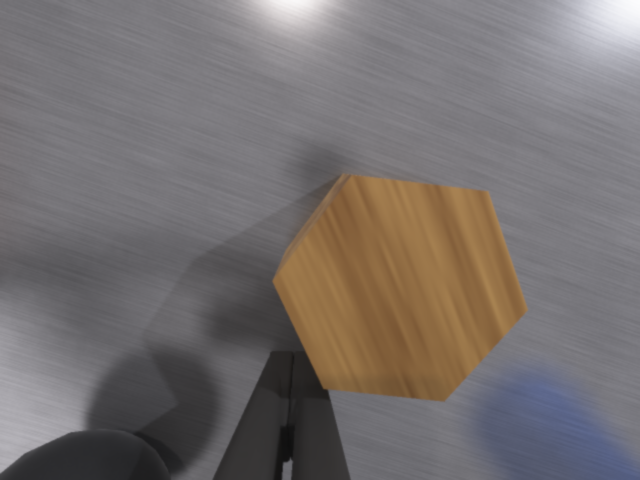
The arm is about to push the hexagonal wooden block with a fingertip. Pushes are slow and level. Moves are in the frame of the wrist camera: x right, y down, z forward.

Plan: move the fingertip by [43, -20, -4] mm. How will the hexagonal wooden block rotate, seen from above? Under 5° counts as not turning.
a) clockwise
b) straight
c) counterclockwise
c

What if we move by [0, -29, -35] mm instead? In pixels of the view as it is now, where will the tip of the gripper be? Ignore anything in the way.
[285, 308]

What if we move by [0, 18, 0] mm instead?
[294, 417]
